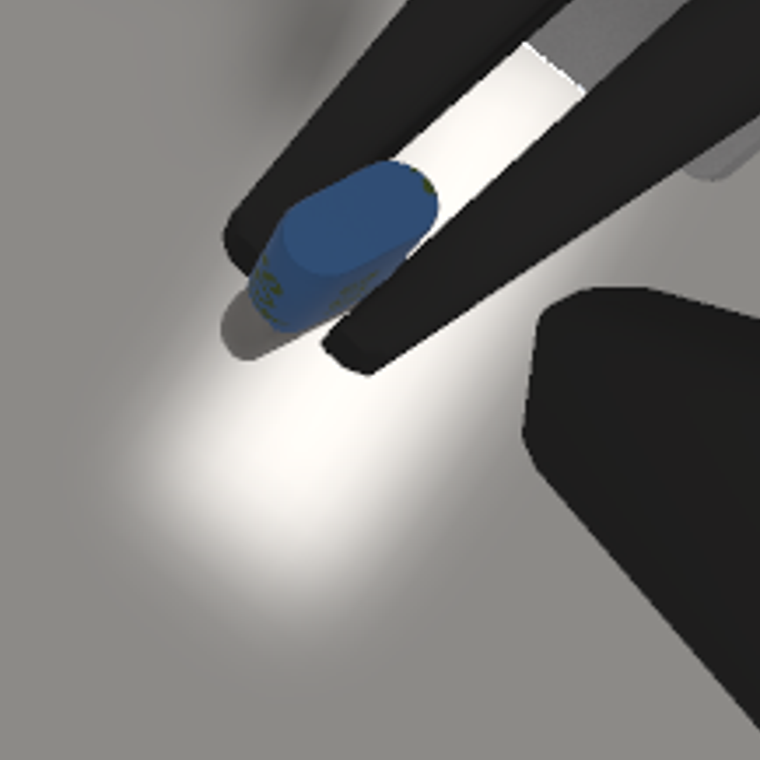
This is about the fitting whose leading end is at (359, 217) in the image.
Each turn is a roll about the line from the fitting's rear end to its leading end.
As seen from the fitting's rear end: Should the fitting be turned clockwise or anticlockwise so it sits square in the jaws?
Clockwise
